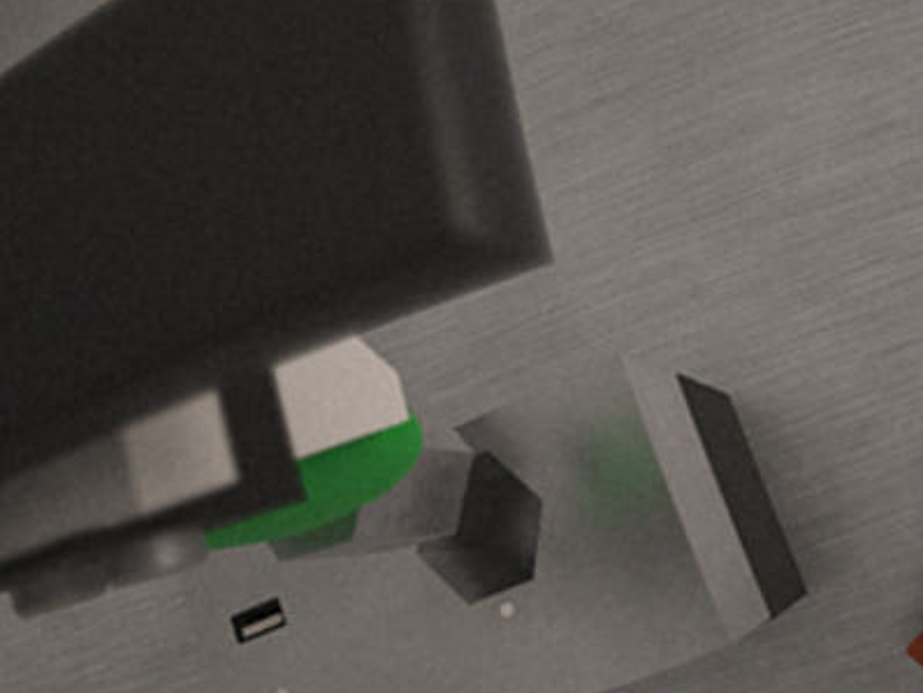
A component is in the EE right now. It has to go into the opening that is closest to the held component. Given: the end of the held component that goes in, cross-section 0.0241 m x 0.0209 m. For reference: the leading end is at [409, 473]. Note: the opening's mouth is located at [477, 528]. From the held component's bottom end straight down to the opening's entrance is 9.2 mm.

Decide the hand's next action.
Twist the component 5.7° anticlockwise, as seen from its rear end. Move the component 8.3 mm toward the bottom of the picture and 6.8 mm nearer to the camera. Then guide it straight in.
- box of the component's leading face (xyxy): [351, 401, 471, 545]
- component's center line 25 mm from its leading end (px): [314, 469]
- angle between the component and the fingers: 6.9°
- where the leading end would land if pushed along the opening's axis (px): [438, 475]
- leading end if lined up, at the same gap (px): [450, 529]
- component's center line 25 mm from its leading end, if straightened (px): [314, 469]
